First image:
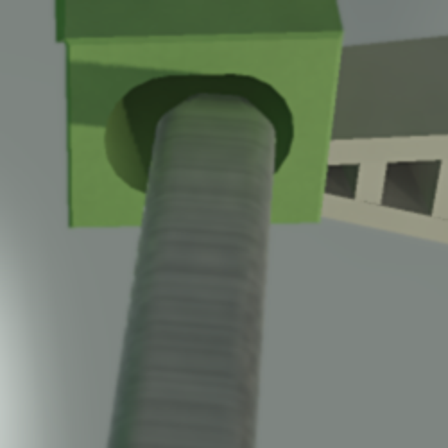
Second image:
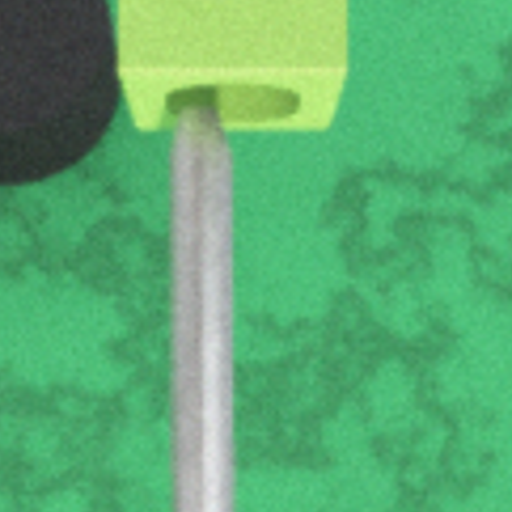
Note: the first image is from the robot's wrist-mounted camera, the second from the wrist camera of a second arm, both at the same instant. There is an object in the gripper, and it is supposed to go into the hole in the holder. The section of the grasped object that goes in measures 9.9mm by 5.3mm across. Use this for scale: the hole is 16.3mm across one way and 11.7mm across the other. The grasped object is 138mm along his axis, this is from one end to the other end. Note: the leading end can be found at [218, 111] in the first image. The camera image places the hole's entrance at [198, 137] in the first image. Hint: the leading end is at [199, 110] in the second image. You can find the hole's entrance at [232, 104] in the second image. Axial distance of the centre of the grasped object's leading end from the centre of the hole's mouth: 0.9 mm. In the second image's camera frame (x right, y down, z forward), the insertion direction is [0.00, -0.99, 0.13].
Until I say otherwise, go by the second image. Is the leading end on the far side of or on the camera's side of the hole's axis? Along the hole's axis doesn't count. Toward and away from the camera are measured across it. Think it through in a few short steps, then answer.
The second image: leading end at [199, 110], hole at [232, 104]
The first image: leading end at [218, 111], hole at [198, 137]
Let g be the gap along the axis, d the offset away from the second image's camera, and s the offset to the right in the second image
s ≈ -2.9 mm
In the second image it looks 0.5 mm out along the axis: 0.98 g + 0.21 d = 0.5
In the first image it looks 1.8 mm across the axis (right is positive): -0.99 d - 0.14 s = 1.8
Solving: g = 0.8 mm, d = -1.4 mm
Final answer: camera's side

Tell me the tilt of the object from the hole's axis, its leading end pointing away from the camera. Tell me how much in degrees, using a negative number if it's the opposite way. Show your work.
If it were straight, the object would be seen about 78° from end-on
It's seen about 85° from end-on
Its back end leans 85 - 78 = 7° away from the camera, so its leading end points towards the camera
Final answer: -7

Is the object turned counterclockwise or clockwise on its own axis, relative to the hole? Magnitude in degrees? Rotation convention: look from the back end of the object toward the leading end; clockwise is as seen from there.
clockwise, 2°

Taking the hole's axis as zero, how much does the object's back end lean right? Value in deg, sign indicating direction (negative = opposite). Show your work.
Leading end at [199, 110]
20 mm back along its center line: [200, 344]
If it were straight, that would be at [198, 345]
The difference has a component of 2.1 px right
At about 11.84 px/mm, that's 2.1 / 11.84 = 0.2 mm
Its back end leans asin(0.2 / 20) = 1° that way, so its leading end points left
Final answer: +1

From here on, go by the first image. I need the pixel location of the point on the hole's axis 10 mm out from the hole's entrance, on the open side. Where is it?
[204, 202]

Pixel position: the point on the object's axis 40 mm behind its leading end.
[183, 423]

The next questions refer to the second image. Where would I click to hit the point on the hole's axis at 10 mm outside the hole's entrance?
[232, 218]

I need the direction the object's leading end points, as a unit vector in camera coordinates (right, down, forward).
[-0.01, -1.00, 0.02]

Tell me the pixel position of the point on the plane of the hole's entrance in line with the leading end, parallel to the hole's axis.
[199, 100]

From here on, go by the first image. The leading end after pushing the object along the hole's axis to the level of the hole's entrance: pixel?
[217, 106]

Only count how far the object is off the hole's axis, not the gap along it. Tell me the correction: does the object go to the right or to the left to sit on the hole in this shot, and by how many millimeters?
To the left, 1.9 millimeters

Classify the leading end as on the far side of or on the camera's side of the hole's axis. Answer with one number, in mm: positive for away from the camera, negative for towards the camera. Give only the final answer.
-2.6

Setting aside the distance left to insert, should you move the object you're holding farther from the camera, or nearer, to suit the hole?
Farther
